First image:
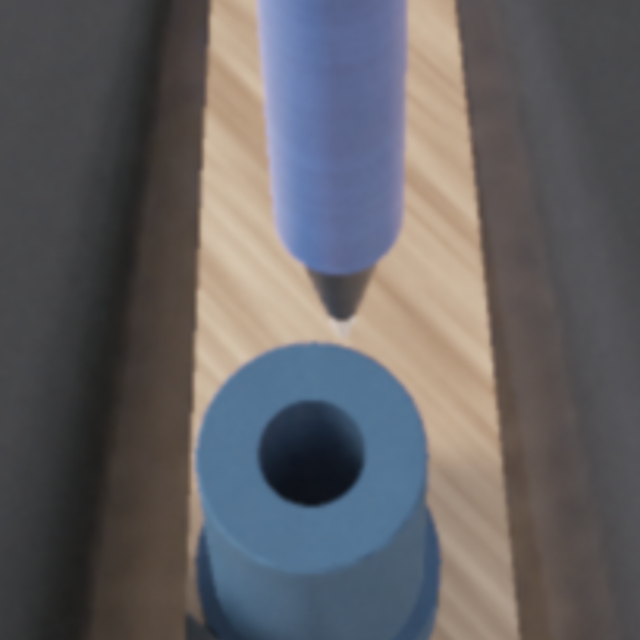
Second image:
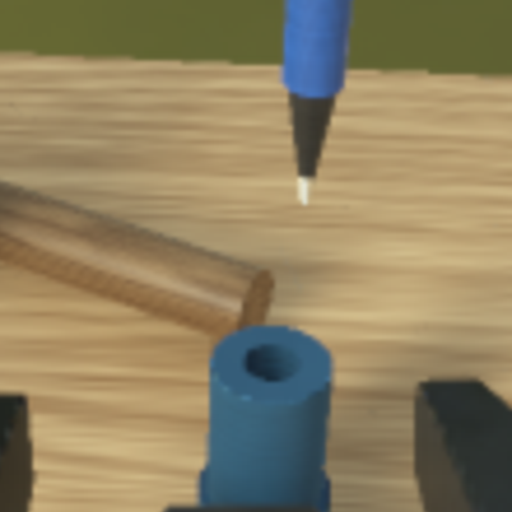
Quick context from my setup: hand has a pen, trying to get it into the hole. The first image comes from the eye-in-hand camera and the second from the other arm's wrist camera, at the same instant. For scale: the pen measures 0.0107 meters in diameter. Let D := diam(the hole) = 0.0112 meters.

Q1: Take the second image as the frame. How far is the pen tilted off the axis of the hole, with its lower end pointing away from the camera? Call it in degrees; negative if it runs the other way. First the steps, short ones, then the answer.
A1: If it were straight, the pen would be seen about 55° from end-on
It's seen about 55° from end-on
Its back end leans 55 - 55 = 0°
=> 0
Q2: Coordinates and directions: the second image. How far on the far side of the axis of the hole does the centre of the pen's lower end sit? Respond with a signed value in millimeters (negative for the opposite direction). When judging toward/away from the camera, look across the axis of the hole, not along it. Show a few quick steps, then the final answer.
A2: The second image: lower end at (304, 202), hole at (272, 362)
The first image: lower end at (342, 332), hole at (311, 452)
Let g be the gap along the axis, d the offset away from the second image's camera, and s the offset to the right in the second image
s ≈ 4.1 mm
In the second image it looks 28.9 mm out along the axis: 0.76 g + 0.64 d - 0.01 s = 28.9
In the first image it looks 3.5 mm across the axis (right is positive): 0.79 d + 0.61 s = 3.5
Solving: g = 37.0 mm, d = 1.3 mm
=> +1.3
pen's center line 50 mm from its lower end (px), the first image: (334, 62)
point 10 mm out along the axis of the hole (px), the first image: (309, 417)
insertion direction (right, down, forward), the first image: [0.01, 0.61, 0.79]
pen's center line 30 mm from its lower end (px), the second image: (315, 52)
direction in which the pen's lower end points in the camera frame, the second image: [-0.03, 0.70, 0.71]
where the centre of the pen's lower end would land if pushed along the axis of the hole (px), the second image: (293, 360)
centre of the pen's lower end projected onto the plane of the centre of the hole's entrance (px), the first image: (346, 474)
